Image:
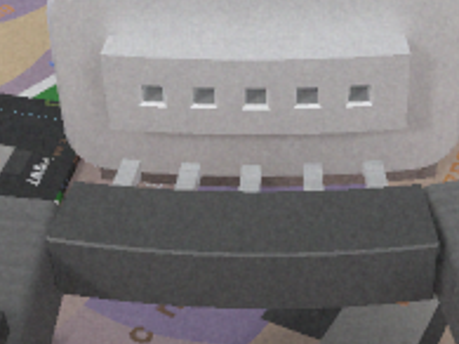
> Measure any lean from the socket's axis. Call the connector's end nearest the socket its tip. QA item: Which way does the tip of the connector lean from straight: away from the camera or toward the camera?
The tip leans 7° away from the camera.
